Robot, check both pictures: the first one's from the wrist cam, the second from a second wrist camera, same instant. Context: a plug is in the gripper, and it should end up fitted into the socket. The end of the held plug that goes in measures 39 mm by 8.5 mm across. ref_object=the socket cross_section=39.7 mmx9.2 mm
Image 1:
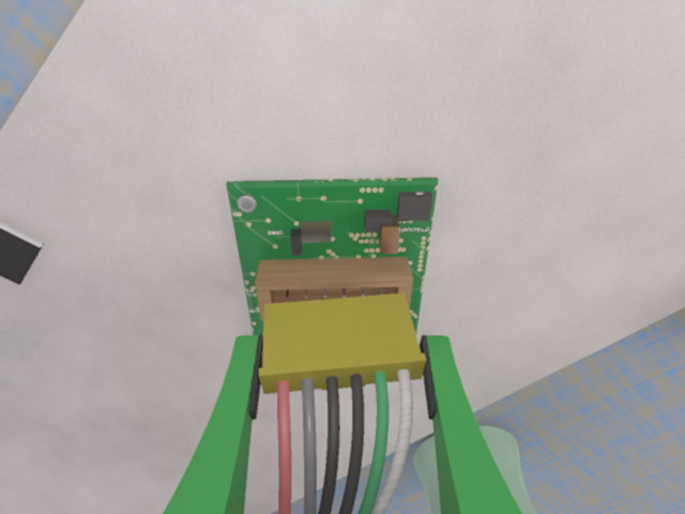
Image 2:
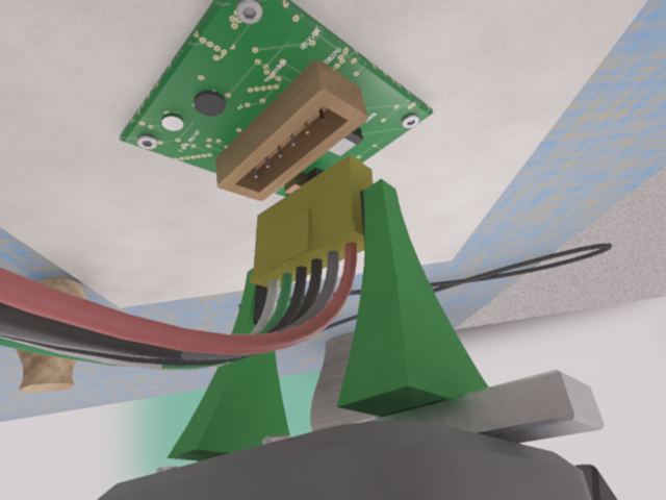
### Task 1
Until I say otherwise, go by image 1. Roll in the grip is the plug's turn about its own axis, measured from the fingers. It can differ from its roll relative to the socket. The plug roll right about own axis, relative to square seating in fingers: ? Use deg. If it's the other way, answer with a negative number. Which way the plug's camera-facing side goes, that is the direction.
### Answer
0
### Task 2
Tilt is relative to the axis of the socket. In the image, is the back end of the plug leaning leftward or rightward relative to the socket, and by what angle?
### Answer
Rightward, 4°
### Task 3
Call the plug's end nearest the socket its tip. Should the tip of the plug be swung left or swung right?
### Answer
It should be swung right.
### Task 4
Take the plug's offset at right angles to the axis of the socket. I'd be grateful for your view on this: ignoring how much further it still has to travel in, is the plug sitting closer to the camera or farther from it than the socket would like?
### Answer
closer
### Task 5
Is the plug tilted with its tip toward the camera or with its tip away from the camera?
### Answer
It's tilted 8° with its tip toward the camera.
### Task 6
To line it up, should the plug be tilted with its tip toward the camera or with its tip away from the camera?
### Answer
Tilt it 8° with its tip away from the camera.
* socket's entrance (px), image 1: (334, 299)
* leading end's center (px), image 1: (335, 307)
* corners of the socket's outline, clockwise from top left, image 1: (269, 290), (398, 286), (396, 308), (272, 312)
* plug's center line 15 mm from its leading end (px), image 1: (340, 352)
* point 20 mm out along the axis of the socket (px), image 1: (336, 348)
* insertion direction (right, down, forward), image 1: [-0.04, -0.59, 0.80]
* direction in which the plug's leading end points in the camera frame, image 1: [-0.11, -0.70, 0.71]
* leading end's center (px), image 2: (310, 193)
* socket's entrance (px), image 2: (287, 154)
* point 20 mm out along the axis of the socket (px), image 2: (296, 216)
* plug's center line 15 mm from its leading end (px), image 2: (309, 239)
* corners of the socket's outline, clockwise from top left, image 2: (234, 184), (323, 105), (348, 120), (259, 192)
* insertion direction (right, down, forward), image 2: [-0.16, -0.90, 0.40]
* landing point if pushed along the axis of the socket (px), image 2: (304, 162)
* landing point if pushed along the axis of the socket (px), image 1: (334, 283)
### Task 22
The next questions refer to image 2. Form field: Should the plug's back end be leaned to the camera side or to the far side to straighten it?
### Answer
The back end should be leaned 3° to the far side.
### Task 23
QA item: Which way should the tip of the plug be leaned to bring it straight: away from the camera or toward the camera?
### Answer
The tip should be leaned 3° toward the camera.
